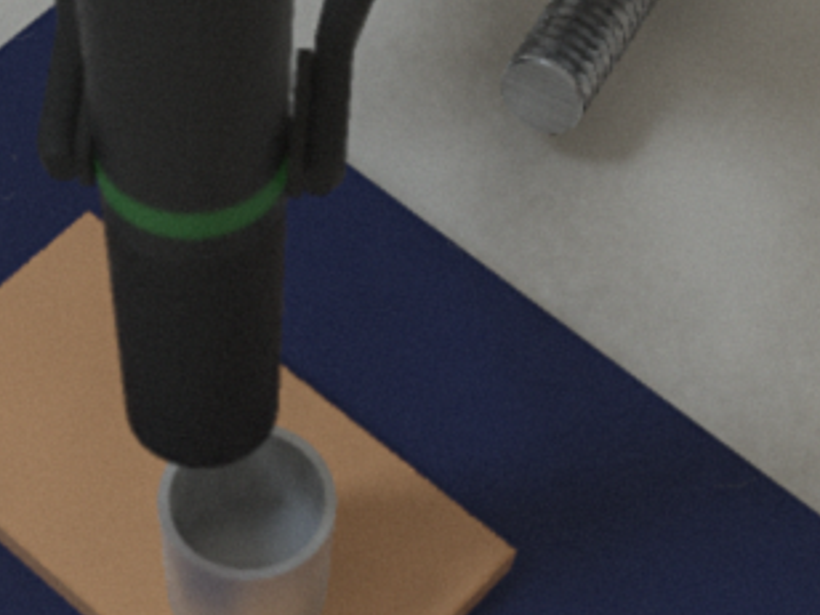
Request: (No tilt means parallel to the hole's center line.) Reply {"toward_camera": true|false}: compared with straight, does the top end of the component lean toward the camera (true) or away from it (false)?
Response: {"toward_camera": false}
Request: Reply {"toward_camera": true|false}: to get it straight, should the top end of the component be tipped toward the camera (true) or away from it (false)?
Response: {"toward_camera": true}
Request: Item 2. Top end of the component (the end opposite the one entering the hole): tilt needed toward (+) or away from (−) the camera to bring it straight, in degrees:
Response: 4°
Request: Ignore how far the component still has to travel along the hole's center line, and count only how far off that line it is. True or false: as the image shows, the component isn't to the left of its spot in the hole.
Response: False
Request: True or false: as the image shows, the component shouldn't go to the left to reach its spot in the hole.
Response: True
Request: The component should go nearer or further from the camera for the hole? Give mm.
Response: Nearer, 2.6 mm.
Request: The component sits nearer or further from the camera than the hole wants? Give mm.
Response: Further, 2.6 mm.
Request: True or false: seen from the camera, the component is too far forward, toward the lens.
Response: False
